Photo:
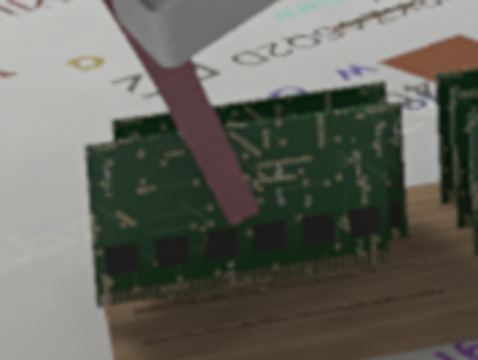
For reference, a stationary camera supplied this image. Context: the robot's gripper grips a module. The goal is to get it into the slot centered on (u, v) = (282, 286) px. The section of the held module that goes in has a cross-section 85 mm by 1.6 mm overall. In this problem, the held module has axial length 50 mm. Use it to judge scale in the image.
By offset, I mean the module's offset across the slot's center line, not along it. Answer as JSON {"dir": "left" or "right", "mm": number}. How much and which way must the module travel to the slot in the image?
{"dir": "right", "mm": 10.6}
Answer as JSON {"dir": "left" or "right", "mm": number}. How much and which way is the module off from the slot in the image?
{"dir": "left", "mm": 10.6}
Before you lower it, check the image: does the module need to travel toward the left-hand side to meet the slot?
No
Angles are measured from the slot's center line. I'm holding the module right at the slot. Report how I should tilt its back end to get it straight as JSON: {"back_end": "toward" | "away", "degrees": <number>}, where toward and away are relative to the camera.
{"back_end": "away", "degrees": 3}
